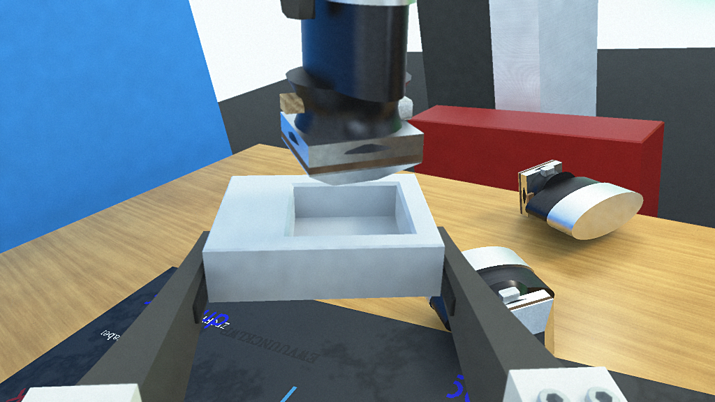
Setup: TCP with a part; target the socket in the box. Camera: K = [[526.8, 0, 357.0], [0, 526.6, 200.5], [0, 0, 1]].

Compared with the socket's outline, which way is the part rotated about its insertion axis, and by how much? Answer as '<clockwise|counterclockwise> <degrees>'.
counterclockwise 16
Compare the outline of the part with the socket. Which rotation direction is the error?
Counterclockwise
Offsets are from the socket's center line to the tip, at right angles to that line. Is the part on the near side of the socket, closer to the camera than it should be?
Yes
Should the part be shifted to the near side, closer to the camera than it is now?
No
